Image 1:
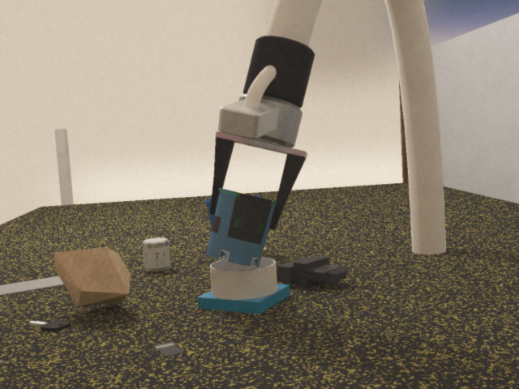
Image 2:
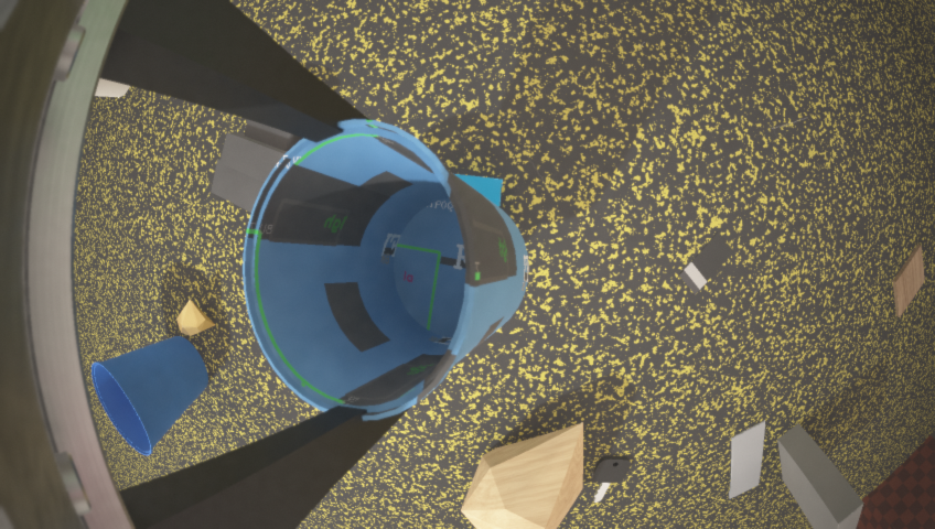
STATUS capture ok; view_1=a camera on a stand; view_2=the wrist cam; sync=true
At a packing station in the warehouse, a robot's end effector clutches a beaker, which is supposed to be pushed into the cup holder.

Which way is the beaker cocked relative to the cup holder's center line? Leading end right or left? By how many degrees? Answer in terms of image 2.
right, 13°
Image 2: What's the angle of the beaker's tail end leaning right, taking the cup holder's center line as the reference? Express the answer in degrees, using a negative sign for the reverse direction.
-13
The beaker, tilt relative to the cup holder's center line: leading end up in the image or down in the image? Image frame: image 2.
down
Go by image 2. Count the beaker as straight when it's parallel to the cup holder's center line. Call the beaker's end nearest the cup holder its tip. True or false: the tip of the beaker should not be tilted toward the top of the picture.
False
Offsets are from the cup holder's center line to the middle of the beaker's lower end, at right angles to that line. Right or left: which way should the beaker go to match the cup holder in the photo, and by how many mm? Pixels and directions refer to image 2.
Left, 24.9 mm
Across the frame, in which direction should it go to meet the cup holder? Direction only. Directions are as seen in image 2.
left
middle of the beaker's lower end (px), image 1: [232, 260]
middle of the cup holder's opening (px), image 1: [242, 263]
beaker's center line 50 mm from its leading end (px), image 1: [244, 212]
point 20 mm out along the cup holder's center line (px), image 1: [241, 244]
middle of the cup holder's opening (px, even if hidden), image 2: [398, 260]
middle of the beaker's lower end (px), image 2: [455, 267]
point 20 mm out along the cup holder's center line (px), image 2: [380, 273]
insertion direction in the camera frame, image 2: [0.14, -0.24, 0.96]
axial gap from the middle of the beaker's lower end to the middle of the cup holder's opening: 0.87 cm
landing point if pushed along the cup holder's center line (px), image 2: [459, 262]
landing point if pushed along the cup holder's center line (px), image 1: [233, 268]
